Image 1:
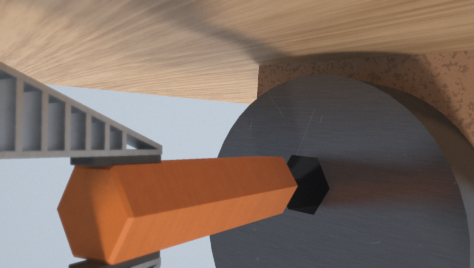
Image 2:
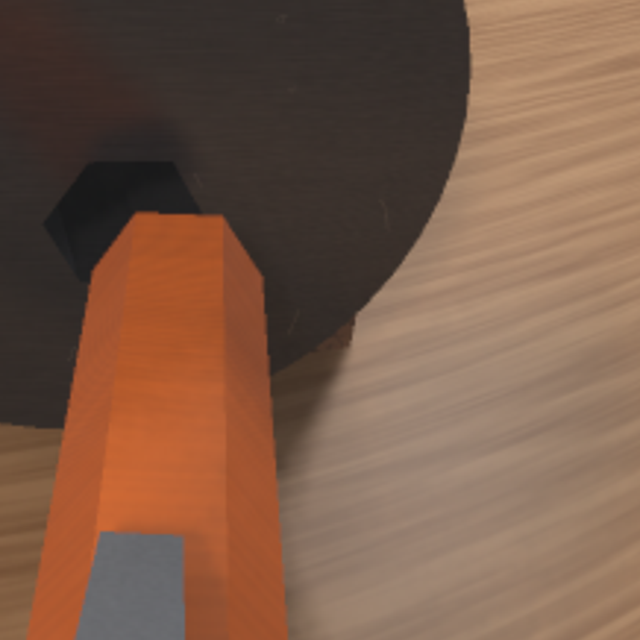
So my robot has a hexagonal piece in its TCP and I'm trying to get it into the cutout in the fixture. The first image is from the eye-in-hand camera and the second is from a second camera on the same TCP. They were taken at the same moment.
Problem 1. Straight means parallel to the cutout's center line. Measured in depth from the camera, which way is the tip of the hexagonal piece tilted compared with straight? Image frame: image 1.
Away from the camera
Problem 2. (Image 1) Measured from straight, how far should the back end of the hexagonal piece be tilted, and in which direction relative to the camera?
15°, away from the camera
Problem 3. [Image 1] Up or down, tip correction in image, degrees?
Down 3°
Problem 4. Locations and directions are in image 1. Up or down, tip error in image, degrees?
Up 3°
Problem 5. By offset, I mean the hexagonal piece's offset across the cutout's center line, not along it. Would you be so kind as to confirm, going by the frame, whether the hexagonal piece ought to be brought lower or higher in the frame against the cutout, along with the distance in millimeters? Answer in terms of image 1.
Lower, 1 mm
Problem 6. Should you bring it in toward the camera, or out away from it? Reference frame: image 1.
In toward the camera
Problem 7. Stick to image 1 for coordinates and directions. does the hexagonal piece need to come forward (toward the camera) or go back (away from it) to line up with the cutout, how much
forward, 6 mm
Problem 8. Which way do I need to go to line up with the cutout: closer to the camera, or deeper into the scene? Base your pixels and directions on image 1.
Closer to the camera.
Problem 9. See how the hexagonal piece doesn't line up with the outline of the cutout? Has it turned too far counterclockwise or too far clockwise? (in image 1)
counterclockwise
